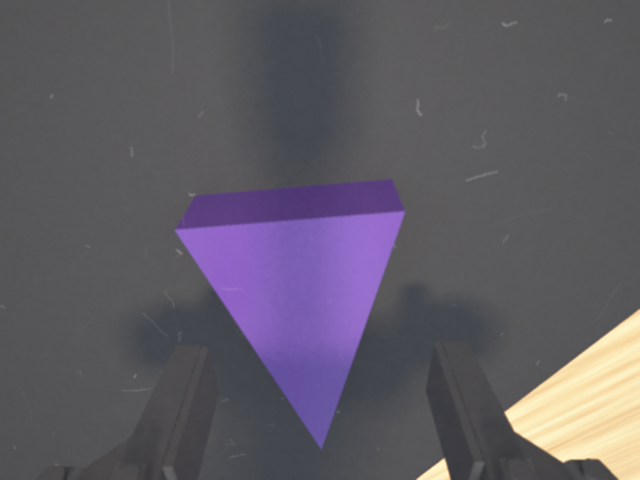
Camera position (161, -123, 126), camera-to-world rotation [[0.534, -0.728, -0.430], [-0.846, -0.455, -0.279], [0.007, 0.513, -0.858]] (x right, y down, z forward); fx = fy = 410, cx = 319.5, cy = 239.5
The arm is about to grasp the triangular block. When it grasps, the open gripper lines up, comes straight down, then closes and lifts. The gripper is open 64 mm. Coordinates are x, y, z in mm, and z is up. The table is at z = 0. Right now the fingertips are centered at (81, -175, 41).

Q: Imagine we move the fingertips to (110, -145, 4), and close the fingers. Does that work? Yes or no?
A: No

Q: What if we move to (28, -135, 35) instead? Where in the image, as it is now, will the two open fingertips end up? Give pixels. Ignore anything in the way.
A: (43, 404) and (232, 401)

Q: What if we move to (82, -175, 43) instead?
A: (215, 371) and (433, 368)

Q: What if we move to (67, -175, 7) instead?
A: (218, 322) and (384, 319)

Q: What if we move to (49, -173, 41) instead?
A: (166, 425) and (360, 422)

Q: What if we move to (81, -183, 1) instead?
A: (255, 296) and (420, 293)

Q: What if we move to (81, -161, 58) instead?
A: (149, 401) and (401, 397)
